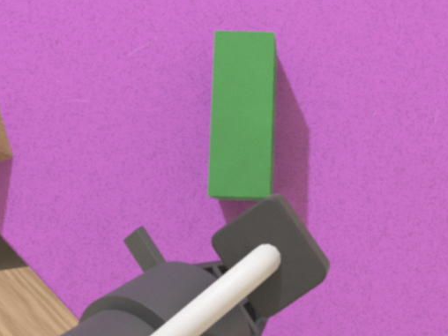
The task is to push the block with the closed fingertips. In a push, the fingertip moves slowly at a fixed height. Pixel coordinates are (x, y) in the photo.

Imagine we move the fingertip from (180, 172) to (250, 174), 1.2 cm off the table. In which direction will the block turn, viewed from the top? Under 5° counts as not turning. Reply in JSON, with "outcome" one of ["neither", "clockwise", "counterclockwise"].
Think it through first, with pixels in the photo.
In the photo, it goes mostly right.
The center of mass is at (244, 119). Projected to the push's height, it's at (246, 123).
The push's line passes below the center of mass.
Pushing right, below the center of mass, turns it counterclockwise.
Answer: {"outcome": "counterclockwise"}
